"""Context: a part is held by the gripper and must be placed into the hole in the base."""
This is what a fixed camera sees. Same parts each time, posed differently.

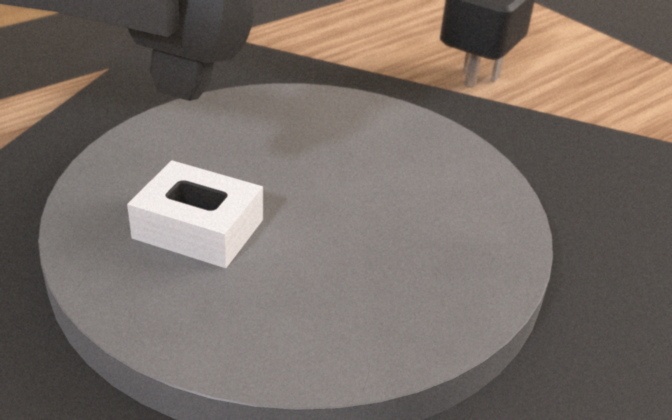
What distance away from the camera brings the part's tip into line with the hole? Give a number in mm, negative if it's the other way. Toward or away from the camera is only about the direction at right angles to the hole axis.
-1.8
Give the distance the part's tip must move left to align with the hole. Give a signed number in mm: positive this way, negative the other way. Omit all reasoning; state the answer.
-3.0
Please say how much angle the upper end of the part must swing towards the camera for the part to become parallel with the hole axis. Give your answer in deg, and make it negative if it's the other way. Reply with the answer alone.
18
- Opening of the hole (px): [196, 195]

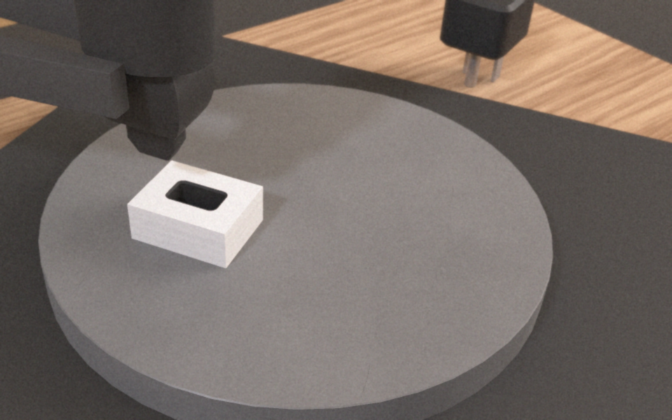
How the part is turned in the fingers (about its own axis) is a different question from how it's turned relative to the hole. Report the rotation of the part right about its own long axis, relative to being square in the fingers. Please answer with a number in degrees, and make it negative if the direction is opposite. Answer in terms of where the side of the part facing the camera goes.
0
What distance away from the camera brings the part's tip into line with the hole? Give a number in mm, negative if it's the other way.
-4.2
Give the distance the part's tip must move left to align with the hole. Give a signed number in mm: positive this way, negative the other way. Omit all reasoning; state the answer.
-8.9
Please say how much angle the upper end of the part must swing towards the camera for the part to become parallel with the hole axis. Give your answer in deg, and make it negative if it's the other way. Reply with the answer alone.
-2
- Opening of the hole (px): [196, 195]

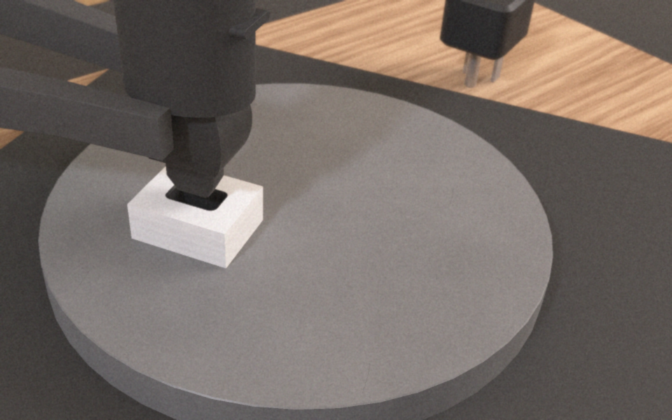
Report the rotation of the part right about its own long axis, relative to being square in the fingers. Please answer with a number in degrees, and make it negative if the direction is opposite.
0
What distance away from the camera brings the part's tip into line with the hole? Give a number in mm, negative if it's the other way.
0.0
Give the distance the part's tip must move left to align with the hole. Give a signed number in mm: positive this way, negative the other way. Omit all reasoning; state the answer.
0.0
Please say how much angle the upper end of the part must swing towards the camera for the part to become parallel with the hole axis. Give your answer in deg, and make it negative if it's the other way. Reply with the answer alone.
0
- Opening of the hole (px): [196, 195]

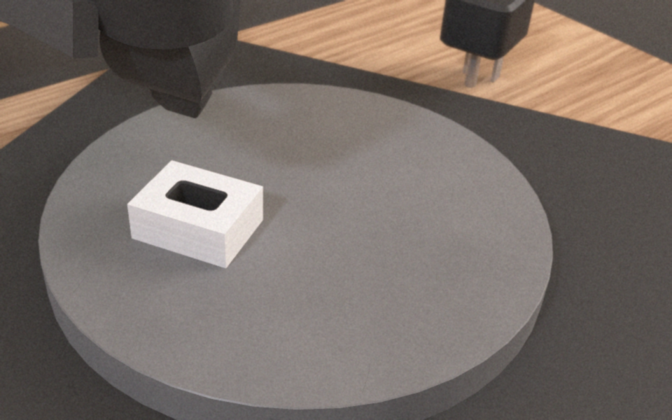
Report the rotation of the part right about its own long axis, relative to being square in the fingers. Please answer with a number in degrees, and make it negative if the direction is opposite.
31
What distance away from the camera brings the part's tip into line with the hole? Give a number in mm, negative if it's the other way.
-0.8
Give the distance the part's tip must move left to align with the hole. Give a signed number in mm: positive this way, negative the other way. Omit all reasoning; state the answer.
-1.4
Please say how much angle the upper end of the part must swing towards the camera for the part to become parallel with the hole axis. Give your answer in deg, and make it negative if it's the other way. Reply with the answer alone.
-14
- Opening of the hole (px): [196, 195]

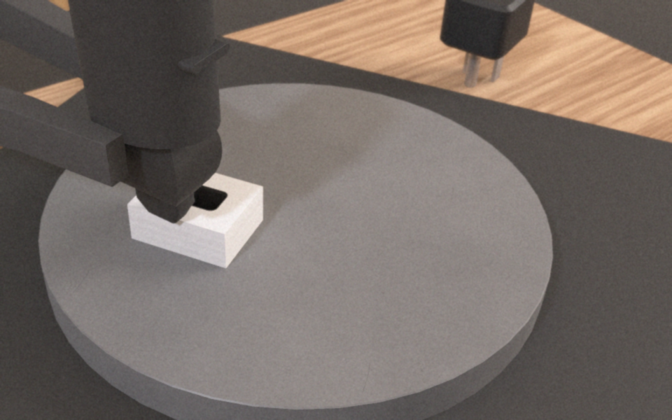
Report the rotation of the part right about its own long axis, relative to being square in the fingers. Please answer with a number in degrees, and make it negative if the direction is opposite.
0
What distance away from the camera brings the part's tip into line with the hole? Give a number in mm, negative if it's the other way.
6.9
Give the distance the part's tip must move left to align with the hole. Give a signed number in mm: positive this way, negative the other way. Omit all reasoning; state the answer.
-7.9
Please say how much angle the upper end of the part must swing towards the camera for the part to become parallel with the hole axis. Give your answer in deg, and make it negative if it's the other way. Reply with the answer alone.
-2
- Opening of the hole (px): [196, 195]

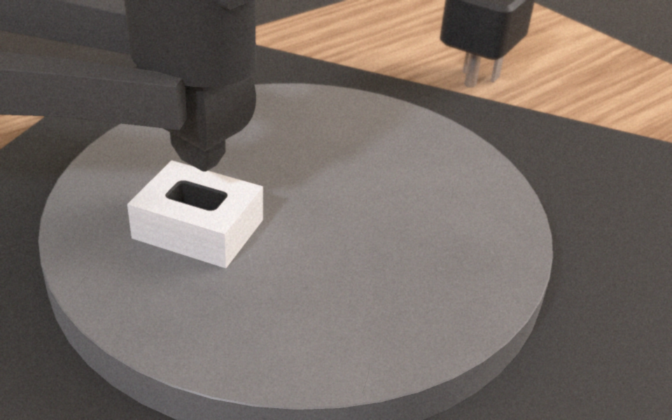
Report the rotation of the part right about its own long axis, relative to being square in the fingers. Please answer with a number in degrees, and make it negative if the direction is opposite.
-27
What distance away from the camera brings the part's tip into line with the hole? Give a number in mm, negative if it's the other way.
-1.6
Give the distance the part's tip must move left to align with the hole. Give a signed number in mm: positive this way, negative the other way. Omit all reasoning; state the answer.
1.1
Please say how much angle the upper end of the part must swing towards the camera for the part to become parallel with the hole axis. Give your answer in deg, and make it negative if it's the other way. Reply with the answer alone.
0
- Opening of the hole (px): [196, 195]
